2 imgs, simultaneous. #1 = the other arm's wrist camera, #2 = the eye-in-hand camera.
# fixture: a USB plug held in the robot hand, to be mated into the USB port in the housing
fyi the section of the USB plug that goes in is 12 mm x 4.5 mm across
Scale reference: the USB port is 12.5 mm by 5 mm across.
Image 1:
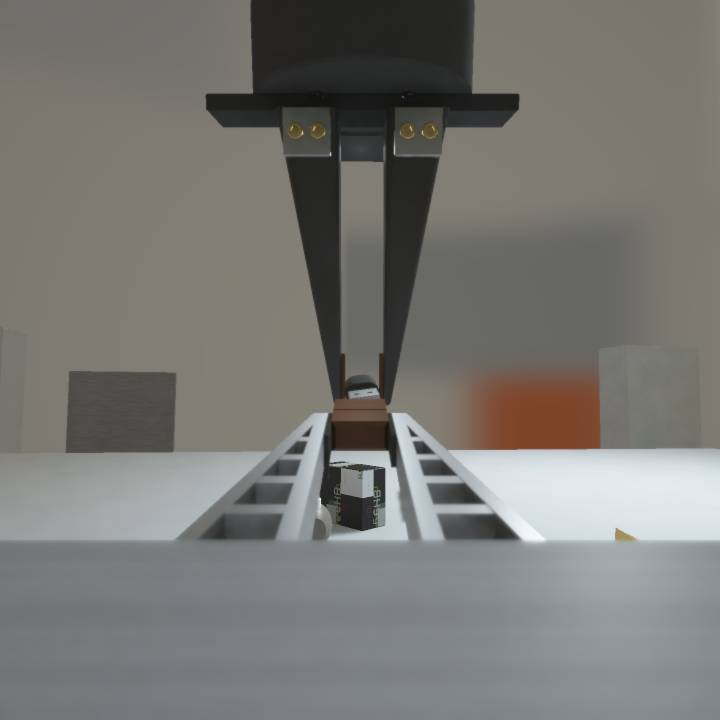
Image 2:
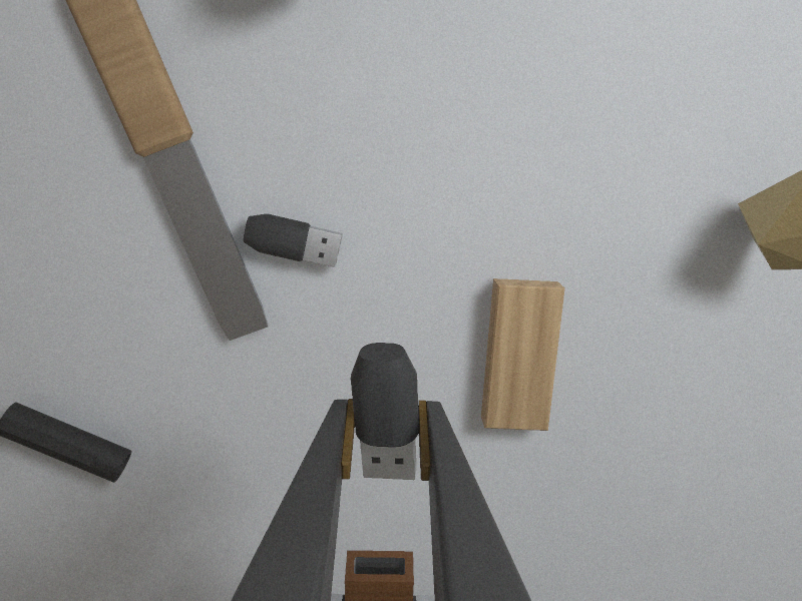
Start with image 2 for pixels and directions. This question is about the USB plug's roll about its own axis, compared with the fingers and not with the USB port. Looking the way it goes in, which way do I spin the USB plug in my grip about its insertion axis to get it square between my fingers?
Counterclockwise
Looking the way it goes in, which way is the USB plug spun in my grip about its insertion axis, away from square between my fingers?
Clockwise
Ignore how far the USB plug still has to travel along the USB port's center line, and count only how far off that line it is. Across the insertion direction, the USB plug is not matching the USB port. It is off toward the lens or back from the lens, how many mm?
Back from the lens, 3.5 mm.
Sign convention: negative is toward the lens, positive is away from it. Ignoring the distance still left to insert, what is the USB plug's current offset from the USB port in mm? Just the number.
3.5
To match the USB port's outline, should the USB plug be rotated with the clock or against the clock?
against
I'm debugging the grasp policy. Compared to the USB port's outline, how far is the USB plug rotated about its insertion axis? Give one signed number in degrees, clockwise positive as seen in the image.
7°
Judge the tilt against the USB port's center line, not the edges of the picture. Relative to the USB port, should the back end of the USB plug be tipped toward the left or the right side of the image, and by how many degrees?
Toward the right side, 4 degrees
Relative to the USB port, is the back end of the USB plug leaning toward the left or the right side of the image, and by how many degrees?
Toward the left side, 4 degrees
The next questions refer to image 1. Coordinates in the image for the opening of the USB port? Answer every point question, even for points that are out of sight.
(359, 412)
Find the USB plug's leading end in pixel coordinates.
(365, 402)
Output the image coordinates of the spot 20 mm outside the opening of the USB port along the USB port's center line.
(359, 397)
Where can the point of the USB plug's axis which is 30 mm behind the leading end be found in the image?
(359, 385)
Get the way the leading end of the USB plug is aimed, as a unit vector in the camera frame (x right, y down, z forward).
[0.07, 0.18, -0.98]
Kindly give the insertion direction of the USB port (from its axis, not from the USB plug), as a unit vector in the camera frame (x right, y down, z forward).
[0.00, 0.17, -0.99]
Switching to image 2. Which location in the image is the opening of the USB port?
(379, 565)
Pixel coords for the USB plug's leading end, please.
(390, 472)
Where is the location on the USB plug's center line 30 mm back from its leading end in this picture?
(383, 365)
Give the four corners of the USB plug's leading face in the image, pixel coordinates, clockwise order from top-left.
(366, 464), (416, 467), (415, 480), (363, 478)
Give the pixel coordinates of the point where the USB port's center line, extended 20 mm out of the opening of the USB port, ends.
(380, 505)
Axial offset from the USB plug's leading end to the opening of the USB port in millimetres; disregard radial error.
27.0 mm
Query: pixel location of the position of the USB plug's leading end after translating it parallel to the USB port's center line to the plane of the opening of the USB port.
(388, 554)
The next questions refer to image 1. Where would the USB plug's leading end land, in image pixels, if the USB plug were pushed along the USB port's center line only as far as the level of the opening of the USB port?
(365, 422)
